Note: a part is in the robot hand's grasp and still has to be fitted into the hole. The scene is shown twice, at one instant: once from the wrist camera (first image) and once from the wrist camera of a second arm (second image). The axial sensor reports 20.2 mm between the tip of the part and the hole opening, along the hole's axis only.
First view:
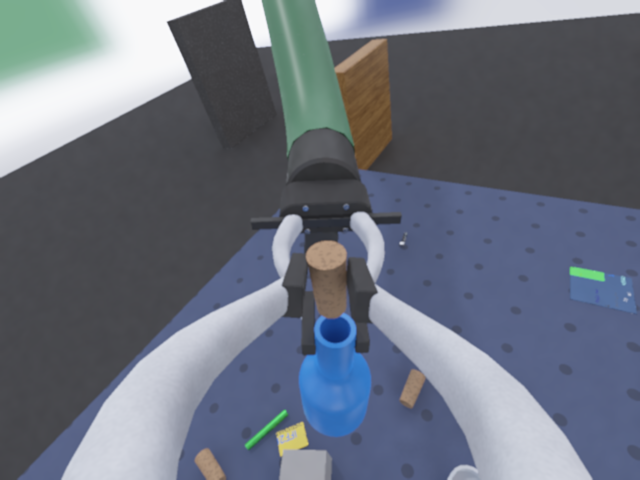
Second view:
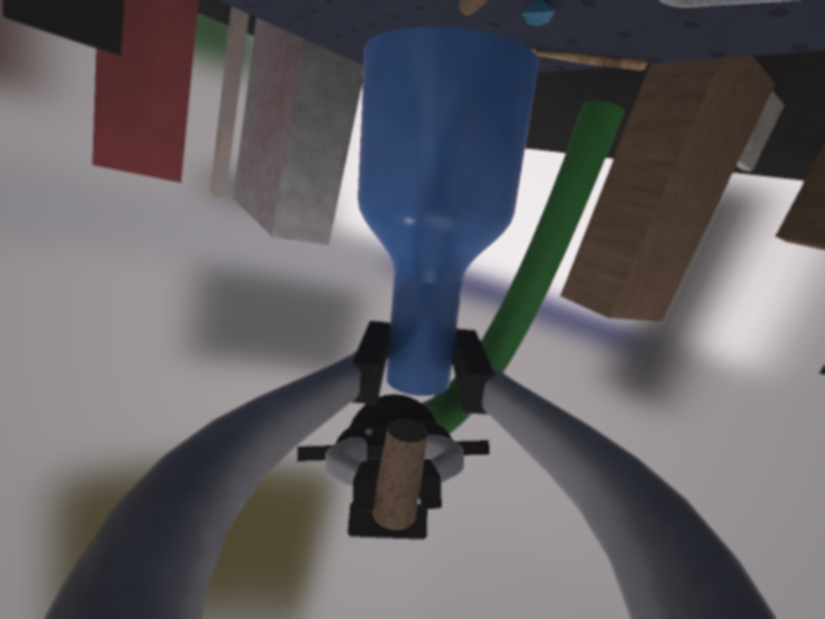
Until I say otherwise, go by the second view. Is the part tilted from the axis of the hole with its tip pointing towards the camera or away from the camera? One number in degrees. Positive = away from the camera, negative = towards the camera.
0
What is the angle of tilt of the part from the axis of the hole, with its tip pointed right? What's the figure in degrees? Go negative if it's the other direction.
3
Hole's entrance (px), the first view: (335, 328)
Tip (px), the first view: (331, 306)
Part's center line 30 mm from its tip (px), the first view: (327, 266)
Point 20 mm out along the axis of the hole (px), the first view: (335, 307)
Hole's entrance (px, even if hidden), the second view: (417, 380)
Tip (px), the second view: (407, 430)
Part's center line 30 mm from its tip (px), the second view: (396, 497)
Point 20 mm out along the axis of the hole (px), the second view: (412, 429)
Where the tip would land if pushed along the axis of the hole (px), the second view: (412, 380)
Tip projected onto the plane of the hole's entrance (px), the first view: (331, 327)
